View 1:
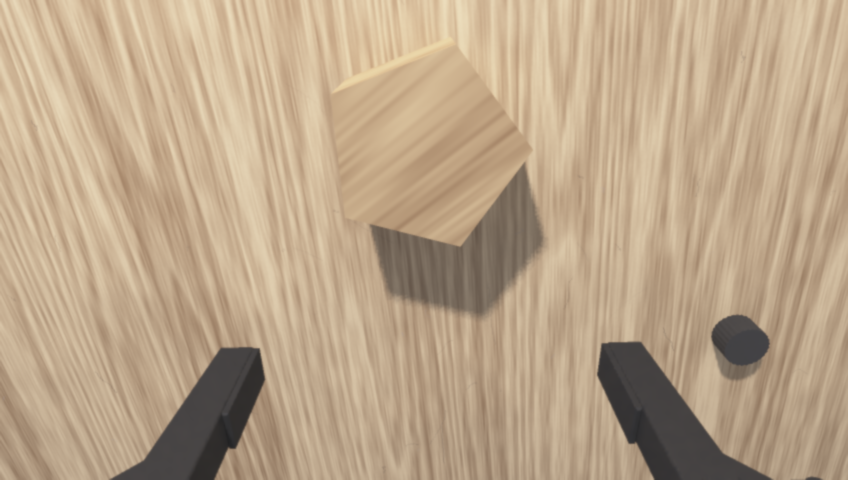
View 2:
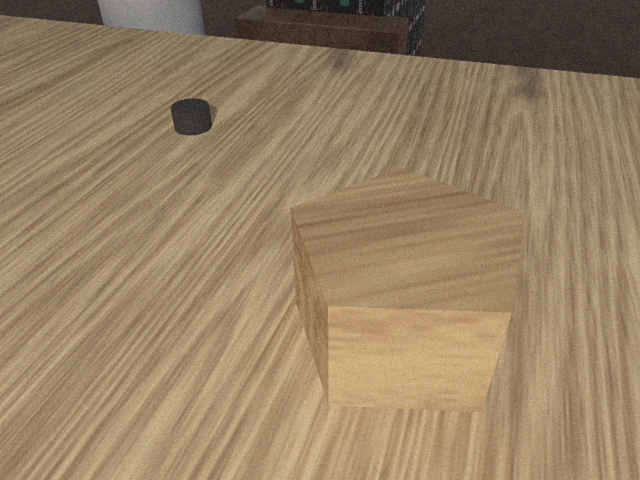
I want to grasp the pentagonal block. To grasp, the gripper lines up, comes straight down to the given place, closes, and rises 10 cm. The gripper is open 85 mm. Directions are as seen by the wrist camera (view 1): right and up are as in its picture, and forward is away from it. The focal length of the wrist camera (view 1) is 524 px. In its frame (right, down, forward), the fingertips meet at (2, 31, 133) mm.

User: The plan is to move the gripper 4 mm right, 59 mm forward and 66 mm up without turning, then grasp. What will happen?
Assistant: It's held firmly, and lifts cleanly.

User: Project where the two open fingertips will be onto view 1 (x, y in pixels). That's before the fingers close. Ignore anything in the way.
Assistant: (324, 144) and (556, 140)

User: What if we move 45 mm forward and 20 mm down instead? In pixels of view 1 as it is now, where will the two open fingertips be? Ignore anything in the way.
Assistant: (303, 390) and (554, 387)

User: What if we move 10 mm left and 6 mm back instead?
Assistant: (211, 369) and (564, 364)
